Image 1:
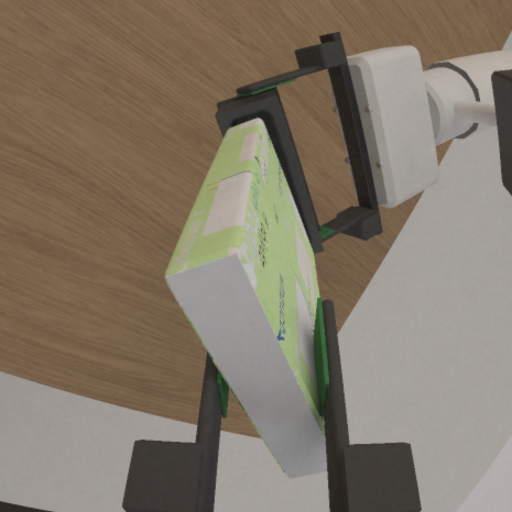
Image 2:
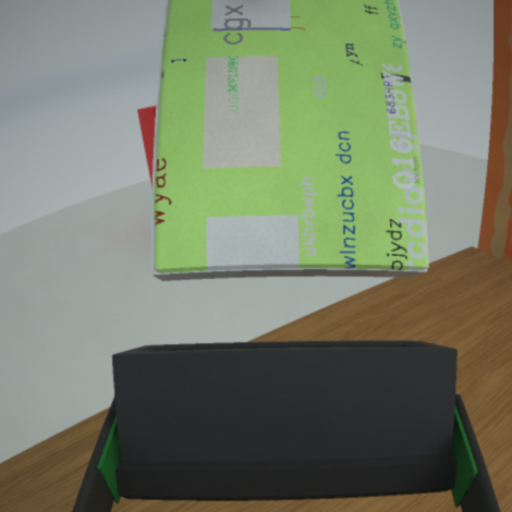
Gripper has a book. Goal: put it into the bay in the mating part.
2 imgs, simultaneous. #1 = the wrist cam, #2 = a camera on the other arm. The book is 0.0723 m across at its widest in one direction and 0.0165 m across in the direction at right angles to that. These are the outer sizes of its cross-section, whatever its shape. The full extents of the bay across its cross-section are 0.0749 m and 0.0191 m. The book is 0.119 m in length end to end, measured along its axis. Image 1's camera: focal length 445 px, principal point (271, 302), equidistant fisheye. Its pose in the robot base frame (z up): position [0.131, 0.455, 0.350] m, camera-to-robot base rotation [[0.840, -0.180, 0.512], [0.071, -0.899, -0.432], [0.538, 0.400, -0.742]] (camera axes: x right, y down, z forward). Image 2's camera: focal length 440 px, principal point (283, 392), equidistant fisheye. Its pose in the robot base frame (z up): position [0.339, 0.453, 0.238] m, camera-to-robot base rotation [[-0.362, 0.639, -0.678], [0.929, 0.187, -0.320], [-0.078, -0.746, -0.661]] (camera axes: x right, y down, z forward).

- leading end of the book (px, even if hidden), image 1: (272, 196)
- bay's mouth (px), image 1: (273, 186)
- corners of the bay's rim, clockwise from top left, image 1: (229, 122), (268, 109), (311, 245), (277, 255)
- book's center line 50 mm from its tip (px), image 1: (271, 248)
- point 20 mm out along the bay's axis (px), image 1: (274, 201)
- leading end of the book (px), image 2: (292, 273)
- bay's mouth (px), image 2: (284, 344)
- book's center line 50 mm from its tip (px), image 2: (287, 107)
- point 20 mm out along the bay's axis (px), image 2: (283, 270)
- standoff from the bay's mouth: 19.2 mm
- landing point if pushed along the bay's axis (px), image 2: (293, 344)
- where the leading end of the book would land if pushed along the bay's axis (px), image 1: (271, 182)
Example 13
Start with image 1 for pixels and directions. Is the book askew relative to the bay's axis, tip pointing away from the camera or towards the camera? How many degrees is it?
towards, 1°
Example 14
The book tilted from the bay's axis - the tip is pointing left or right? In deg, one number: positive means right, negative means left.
+2
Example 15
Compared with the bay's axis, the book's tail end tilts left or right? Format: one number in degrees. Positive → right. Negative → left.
-2
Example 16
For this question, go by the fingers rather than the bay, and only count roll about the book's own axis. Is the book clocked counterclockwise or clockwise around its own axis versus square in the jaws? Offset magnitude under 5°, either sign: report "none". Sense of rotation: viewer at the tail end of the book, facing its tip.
counterclockwise
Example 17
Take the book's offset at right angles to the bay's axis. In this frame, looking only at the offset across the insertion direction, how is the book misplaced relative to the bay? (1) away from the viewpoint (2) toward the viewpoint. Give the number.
2
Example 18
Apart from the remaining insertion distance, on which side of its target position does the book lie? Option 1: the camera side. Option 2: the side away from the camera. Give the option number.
1
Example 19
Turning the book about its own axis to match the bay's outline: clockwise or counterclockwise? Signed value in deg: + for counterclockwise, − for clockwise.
-3
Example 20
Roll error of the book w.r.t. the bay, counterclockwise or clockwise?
counterclockwise
